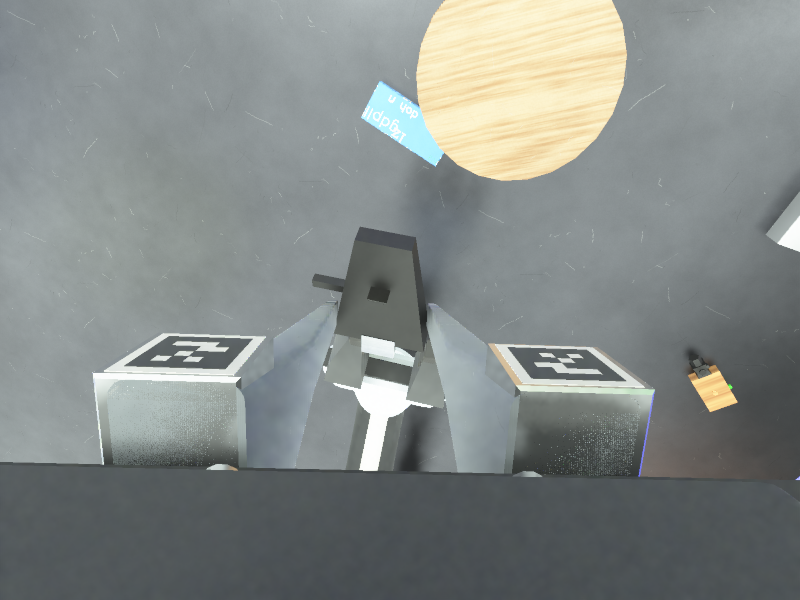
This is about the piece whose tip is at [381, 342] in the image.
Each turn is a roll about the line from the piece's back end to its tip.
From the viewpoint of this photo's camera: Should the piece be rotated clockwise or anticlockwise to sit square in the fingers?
Anticlockwise
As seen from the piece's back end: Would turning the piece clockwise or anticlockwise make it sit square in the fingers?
Anticlockwise
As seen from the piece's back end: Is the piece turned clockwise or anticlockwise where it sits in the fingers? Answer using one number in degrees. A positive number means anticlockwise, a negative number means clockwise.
-12
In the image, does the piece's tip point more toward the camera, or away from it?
Away
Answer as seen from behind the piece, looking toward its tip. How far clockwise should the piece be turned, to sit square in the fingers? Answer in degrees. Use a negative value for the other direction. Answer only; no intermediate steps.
-12
